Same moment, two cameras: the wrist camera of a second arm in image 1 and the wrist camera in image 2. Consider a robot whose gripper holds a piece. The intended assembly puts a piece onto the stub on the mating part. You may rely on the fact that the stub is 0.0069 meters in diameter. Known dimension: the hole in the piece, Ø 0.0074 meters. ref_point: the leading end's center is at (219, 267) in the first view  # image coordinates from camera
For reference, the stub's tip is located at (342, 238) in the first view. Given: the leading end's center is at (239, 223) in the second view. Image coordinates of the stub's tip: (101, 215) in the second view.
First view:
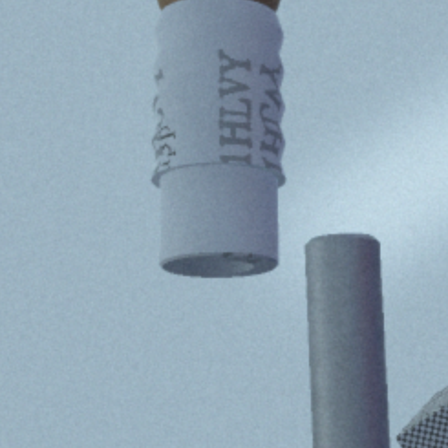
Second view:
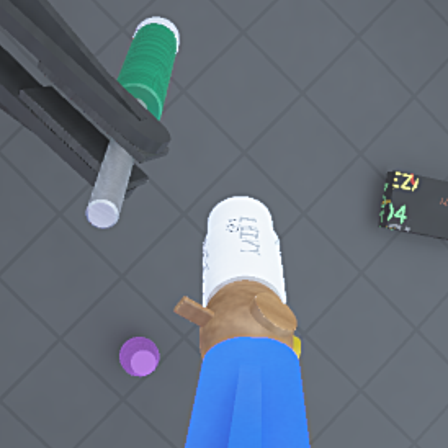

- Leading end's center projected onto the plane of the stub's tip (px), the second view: (239, 220)
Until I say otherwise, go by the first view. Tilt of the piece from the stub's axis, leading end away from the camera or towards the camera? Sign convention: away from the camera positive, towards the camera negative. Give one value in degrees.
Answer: -3.5
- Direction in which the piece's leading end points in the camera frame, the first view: [0.04, 0.97, -0.24]
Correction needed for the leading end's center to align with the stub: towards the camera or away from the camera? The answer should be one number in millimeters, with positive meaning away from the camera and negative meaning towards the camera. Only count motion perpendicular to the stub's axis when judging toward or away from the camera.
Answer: -26
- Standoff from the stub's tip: 2 mm
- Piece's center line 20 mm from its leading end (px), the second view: (243, 278)
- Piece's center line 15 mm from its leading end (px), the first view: (219, 137)
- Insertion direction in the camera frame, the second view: [0.05, -0.42, 0.91]
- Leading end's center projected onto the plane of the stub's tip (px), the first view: (219, 280)
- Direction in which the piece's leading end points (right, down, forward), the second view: [0.01, -0.46, 0.89]
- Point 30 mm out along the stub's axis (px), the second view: (78, 292)
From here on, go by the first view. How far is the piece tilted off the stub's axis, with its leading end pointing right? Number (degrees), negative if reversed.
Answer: -1.3
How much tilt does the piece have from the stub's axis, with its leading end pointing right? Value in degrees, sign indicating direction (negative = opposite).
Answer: -1.3
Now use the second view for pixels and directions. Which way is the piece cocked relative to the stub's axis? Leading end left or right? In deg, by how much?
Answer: Left, 2.9°
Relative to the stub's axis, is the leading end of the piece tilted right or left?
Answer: Left
